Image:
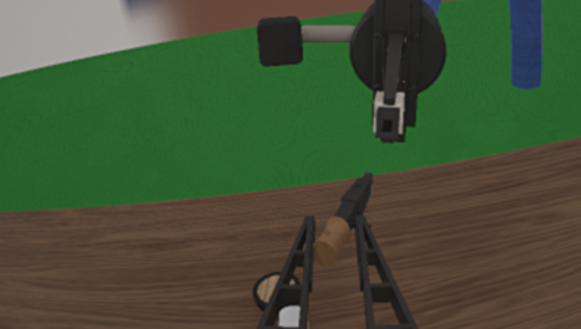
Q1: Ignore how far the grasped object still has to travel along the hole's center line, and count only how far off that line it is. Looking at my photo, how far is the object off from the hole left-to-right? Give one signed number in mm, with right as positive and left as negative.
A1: -3.6 mm

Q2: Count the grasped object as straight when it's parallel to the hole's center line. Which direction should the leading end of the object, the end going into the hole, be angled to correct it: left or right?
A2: left

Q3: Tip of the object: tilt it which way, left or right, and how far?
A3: 12° to the left

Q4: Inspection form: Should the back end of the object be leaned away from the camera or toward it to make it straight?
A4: The back end should be leaned 5° toward the camera.

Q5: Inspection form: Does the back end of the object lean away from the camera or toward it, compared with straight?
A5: The back end leans 5° away from the camera.

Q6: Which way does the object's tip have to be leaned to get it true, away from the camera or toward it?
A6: Away

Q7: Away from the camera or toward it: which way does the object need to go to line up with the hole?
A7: toward

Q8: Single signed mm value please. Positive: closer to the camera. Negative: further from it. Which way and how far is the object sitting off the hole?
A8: -18.7
